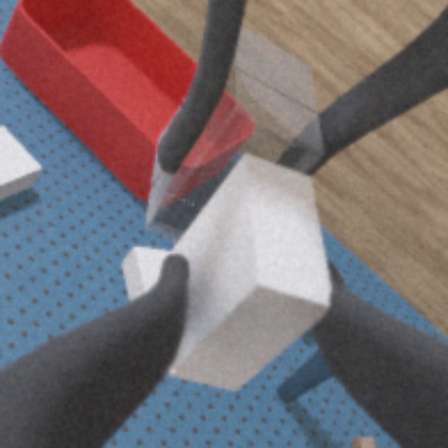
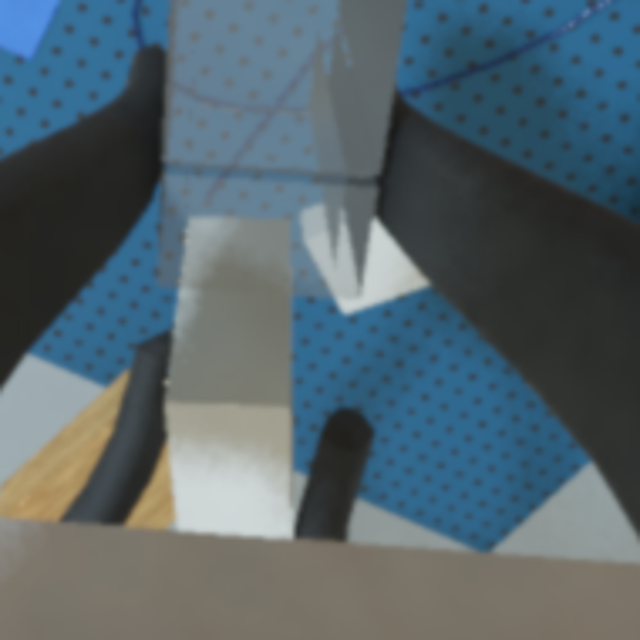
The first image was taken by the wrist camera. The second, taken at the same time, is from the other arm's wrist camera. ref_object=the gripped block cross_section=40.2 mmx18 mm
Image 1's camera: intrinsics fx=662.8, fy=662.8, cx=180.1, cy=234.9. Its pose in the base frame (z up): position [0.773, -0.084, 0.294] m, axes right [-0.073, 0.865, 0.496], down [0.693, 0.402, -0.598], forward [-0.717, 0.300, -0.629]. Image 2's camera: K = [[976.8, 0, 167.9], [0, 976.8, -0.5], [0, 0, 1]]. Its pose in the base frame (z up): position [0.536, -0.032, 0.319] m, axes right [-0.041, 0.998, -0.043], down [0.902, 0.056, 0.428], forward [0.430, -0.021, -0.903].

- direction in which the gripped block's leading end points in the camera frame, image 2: [-0.07, -0.88, -0.47]
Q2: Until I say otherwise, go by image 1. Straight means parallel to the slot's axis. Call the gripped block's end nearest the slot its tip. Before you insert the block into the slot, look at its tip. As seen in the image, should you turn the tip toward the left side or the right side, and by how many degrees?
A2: The right side, 3 degrees
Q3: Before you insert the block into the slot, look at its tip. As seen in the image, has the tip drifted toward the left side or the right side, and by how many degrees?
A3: The left side, 3 degrees
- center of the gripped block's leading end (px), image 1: (236,216)
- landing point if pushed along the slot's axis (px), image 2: (241,211)
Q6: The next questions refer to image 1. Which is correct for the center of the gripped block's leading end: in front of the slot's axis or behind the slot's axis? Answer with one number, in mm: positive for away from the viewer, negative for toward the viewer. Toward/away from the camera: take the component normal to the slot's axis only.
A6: -6.8
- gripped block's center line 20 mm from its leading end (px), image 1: (240,279)
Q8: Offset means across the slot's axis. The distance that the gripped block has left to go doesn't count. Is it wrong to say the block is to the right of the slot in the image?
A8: No
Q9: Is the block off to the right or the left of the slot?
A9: It's off to the right.
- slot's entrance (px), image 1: (229,193)
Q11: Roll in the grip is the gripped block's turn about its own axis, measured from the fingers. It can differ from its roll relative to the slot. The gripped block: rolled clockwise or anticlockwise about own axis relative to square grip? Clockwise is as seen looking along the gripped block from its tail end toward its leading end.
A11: clockwise
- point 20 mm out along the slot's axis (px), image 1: (228,242)
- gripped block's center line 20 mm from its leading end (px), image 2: (238,387)
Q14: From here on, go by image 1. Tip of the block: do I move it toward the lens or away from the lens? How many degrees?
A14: Away from the lens, 6°
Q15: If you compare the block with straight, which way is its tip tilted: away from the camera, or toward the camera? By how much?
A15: Toward the camera, 6 degrees
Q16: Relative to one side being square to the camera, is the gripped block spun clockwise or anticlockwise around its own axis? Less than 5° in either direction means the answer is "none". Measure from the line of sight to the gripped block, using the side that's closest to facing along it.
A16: clockwise
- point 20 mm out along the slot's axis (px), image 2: (243,284)
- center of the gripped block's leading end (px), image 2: (233,300)
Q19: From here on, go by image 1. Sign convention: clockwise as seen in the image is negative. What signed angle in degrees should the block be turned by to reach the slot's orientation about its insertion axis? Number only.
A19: -3
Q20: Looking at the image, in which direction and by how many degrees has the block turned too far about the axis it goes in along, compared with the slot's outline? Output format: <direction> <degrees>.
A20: counterclockwise 3
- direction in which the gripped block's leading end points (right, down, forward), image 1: [0.00, -0.76, 0.65]
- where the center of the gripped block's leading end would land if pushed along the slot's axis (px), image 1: (236,174)
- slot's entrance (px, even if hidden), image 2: (252,185)
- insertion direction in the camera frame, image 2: [0.04, -0.91, -0.41]
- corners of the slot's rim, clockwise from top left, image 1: (239,121), (305,157), (220,253), (160,226)
